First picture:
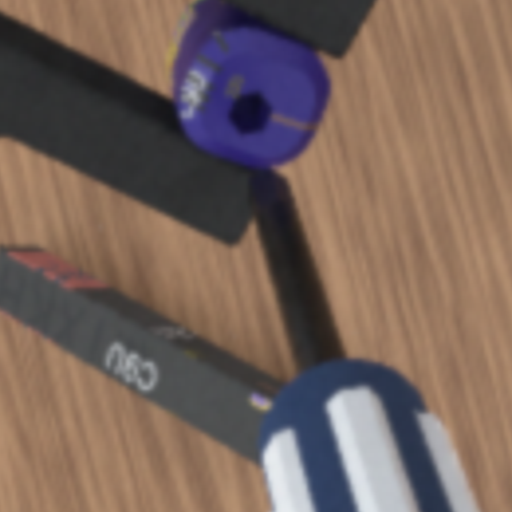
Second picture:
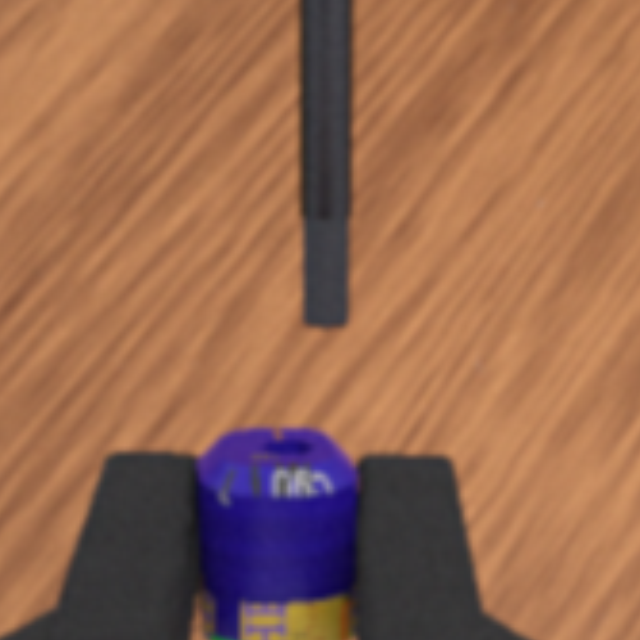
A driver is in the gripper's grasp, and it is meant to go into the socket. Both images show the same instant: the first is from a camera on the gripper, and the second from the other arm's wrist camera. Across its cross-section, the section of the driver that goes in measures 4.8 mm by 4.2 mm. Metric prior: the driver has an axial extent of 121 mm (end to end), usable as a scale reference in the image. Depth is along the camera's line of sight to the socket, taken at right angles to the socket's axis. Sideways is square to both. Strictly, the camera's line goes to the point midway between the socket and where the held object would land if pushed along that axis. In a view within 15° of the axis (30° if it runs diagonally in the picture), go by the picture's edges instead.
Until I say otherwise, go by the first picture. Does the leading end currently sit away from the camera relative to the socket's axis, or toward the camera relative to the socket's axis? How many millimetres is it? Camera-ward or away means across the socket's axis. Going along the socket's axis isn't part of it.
away, 4.1 mm

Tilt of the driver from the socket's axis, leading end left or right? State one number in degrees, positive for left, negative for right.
-1

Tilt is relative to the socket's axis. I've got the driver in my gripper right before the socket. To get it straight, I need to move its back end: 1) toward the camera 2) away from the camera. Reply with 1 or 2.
2

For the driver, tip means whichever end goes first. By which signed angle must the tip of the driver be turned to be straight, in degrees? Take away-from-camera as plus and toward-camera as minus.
-2°

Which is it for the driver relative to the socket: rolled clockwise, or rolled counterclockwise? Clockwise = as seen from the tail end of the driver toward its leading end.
counterclockwise
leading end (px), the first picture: (267, 187)
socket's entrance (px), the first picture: (250, 113)
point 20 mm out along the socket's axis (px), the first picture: (276, 181)
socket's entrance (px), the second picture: (287, 447)
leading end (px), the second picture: (326, 323)
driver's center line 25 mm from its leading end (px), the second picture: (326, 45)
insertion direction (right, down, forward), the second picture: [0.00, 0.98, 0.20]
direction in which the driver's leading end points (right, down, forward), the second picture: [0.00, 0.97, 0.24]
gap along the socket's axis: 10.9 mm
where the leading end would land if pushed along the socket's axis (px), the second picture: (326, 439)
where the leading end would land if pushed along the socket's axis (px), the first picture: (253, 150)

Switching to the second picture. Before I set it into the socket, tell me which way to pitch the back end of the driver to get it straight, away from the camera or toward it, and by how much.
Away from the camera by 2°

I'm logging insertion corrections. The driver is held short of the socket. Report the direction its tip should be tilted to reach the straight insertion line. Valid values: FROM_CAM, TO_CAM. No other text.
TO_CAM
